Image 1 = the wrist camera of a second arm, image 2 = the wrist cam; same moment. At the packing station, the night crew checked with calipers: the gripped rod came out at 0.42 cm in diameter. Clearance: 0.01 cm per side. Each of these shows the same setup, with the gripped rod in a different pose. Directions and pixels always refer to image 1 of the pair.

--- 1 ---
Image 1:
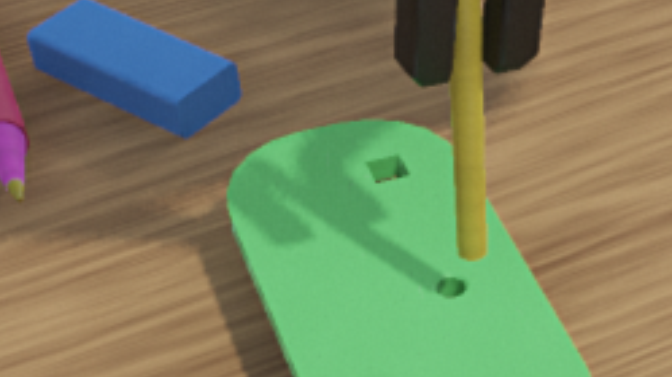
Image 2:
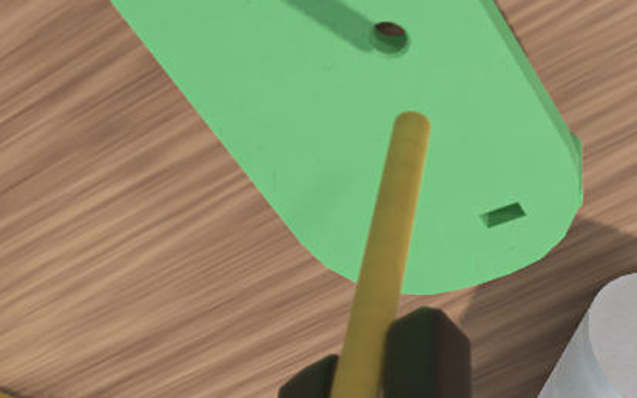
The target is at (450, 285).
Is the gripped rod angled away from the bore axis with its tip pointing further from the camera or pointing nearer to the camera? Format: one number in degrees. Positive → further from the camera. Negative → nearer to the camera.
-1
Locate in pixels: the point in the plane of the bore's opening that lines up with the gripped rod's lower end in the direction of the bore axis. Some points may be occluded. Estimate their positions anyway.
(473, 306)

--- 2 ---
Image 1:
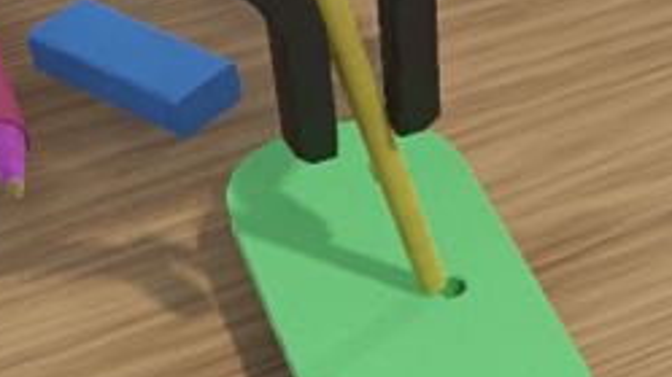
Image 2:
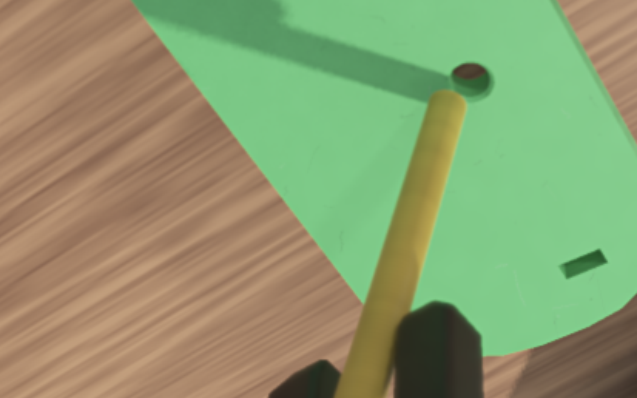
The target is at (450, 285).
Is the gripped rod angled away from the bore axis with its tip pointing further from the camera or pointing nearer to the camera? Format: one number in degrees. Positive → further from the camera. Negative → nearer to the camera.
5
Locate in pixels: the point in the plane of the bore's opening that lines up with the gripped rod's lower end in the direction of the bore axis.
(432, 291)

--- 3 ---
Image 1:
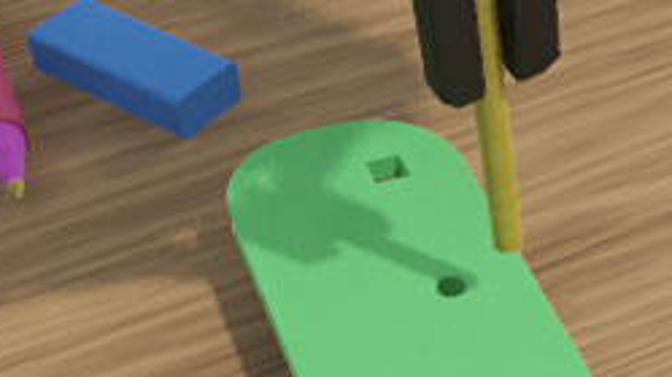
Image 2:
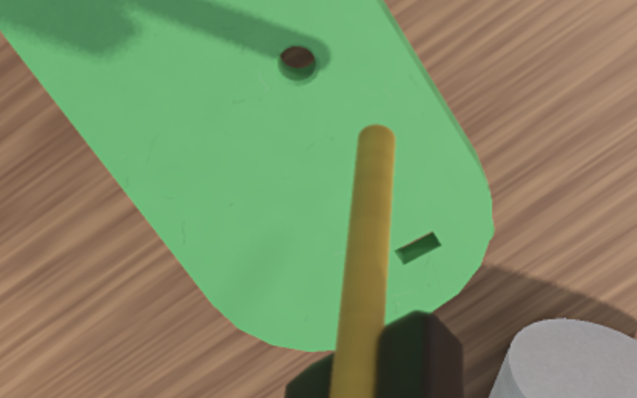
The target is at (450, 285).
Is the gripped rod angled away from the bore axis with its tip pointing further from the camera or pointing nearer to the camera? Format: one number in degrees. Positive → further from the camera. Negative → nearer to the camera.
7
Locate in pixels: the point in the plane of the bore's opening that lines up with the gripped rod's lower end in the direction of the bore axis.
(507, 308)

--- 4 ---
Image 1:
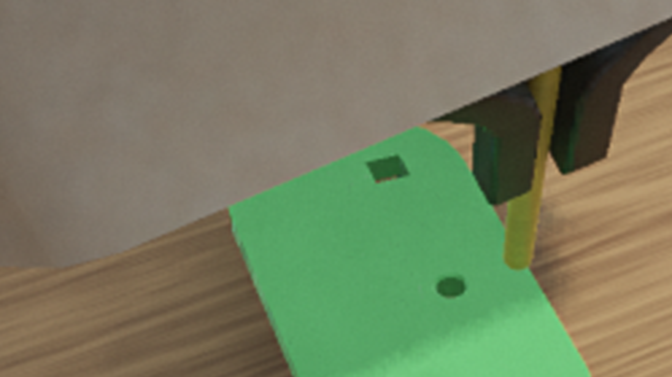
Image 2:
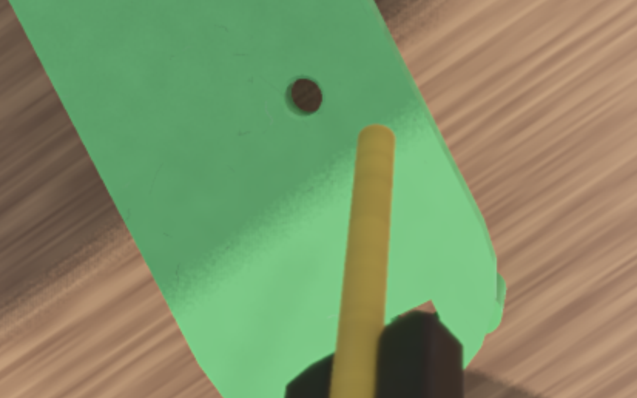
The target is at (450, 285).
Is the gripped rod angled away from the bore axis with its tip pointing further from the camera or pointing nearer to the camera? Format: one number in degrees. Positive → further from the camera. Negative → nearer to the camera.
26
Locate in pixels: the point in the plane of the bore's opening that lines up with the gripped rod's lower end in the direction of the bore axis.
(517, 304)

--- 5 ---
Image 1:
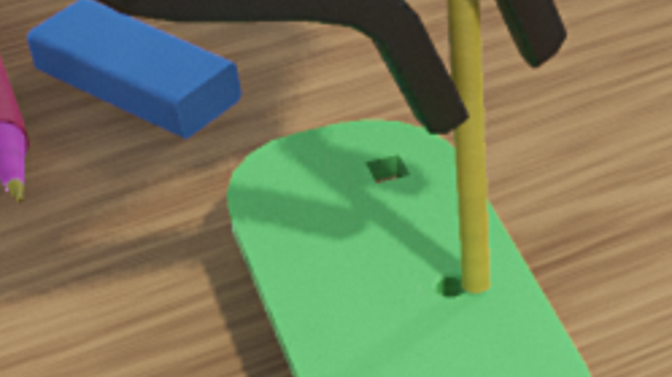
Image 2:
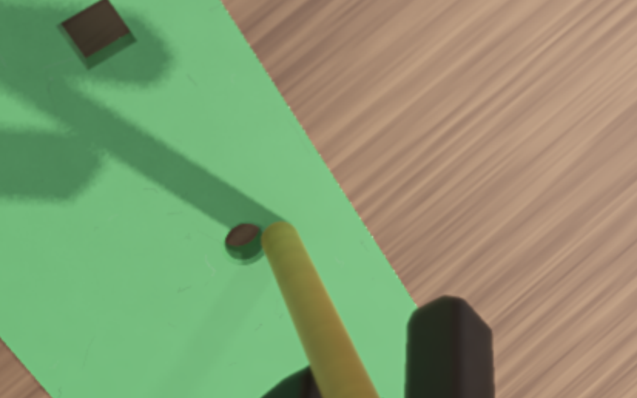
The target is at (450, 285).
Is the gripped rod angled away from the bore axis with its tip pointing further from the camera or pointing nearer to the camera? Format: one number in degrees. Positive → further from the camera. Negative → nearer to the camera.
-7
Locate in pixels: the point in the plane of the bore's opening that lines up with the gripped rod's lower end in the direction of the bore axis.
(476, 286)
